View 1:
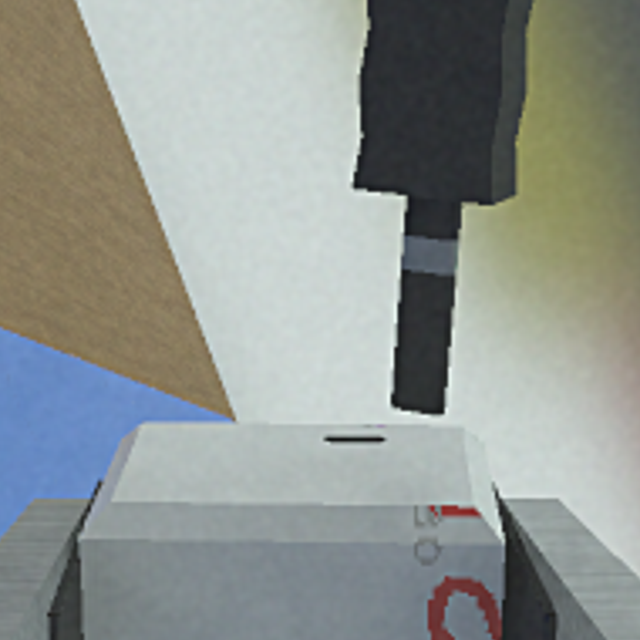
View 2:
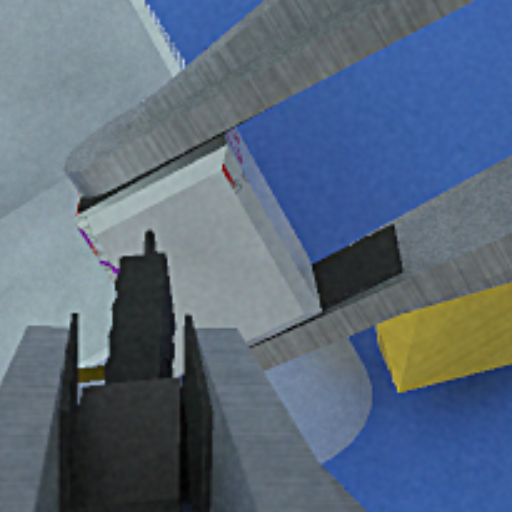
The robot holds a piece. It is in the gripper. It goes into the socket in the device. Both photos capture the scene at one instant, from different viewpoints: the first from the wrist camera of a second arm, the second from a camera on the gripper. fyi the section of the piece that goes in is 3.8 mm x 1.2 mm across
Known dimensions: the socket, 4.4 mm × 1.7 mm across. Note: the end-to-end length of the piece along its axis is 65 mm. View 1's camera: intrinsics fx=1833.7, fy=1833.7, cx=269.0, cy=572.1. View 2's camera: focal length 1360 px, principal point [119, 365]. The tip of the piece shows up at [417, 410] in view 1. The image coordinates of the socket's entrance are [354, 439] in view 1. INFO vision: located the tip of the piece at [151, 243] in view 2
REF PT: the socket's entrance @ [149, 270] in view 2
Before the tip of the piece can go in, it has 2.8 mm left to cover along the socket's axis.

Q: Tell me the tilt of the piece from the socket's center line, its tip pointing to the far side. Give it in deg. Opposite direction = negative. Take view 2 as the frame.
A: +3
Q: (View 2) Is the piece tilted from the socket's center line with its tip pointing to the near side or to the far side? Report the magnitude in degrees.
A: far side, 3°
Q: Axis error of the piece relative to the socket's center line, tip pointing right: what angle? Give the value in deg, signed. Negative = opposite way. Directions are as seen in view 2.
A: +1
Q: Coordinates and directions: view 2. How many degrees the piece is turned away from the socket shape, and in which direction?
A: 22° clockwise
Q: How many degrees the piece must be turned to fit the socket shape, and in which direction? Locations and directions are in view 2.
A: 22° counterclockwise
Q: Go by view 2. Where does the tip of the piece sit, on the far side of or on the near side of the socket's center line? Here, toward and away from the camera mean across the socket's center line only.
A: near side
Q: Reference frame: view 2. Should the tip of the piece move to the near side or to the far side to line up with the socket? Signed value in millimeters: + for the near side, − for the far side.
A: -5.0
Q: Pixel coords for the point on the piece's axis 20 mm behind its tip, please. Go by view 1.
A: [441, 107]
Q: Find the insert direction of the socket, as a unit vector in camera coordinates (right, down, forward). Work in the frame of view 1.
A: [0.00, 0.93, 0.36]
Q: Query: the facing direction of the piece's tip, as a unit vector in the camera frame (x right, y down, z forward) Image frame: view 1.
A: [-0.05, 0.93, 0.36]
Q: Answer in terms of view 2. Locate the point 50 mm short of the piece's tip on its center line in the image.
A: [135, 453]
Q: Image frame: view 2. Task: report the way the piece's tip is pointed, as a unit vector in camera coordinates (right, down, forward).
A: [0.05, -0.46, 0.89]
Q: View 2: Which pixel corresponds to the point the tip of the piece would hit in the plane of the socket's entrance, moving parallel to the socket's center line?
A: [151, 234]
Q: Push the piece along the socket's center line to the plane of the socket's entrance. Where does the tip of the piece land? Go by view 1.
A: [416, 450]
